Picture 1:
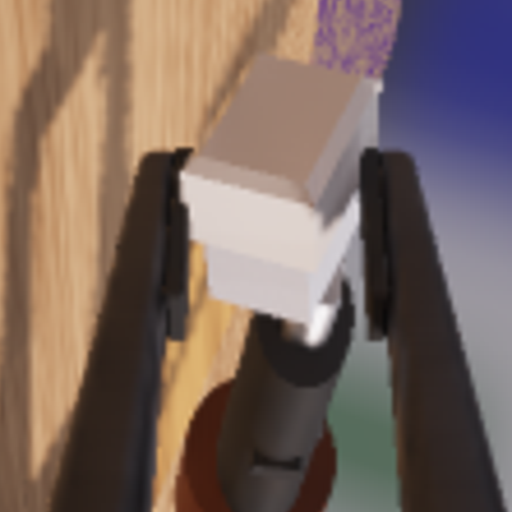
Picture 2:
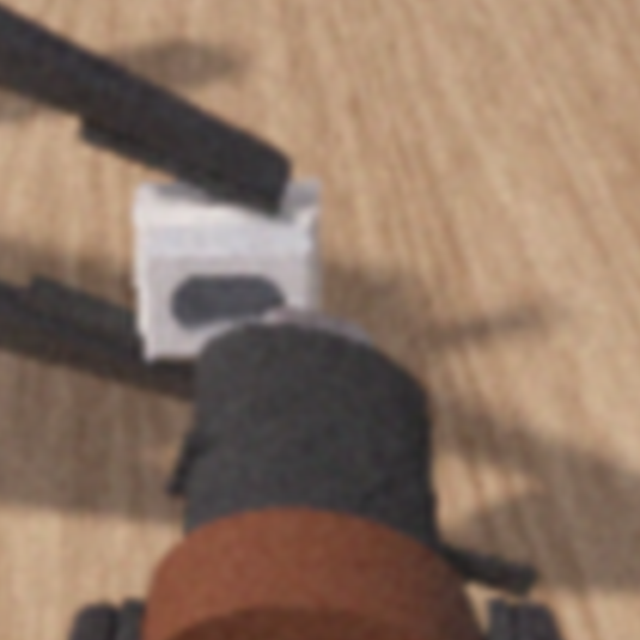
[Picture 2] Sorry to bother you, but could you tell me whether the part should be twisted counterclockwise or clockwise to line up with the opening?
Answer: Counterclockwise
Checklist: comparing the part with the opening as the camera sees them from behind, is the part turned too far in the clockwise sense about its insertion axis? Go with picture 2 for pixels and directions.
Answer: Yes
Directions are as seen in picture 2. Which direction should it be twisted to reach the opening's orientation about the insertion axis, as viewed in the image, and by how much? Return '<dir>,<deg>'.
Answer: counterclockwise,19.0
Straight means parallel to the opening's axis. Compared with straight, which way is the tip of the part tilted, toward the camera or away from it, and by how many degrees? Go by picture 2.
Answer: Toward the camera, 11.8°
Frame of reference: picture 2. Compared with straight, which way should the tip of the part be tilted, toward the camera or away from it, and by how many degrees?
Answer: Away from the camera, 11.8°
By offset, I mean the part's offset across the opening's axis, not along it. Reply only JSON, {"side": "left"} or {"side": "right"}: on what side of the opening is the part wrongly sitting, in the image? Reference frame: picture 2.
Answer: {"side": "right"}
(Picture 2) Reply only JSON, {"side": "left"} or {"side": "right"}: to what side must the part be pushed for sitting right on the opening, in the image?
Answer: {"side": "left"}
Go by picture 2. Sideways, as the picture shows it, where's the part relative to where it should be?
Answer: Too far right
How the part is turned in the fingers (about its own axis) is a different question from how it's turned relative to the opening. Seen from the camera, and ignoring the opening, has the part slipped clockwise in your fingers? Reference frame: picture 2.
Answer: Yes
